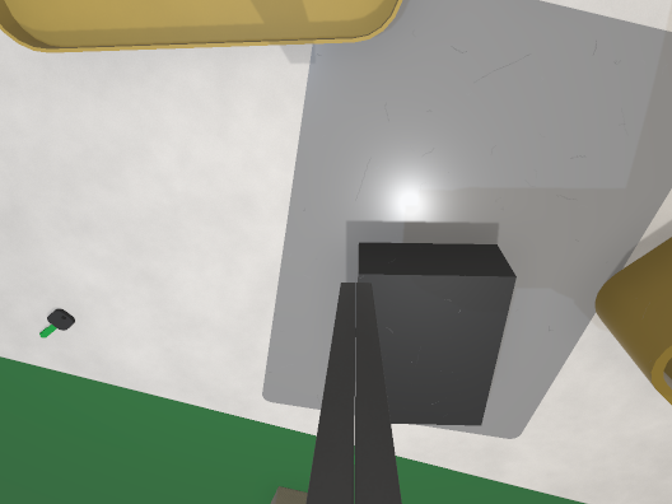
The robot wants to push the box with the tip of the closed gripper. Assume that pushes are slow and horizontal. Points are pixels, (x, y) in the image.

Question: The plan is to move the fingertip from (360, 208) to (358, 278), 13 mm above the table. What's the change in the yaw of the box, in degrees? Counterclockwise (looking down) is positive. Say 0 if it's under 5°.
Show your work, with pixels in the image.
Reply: In the image, it goes mostly down.
The center of mass is at (422, 338). Projected to the push's height, it's at (421, 330).
The push's line passes left of the center of mass.
Pushing down, left of the center of mass, turns it counterclockwise.
Answer: 10
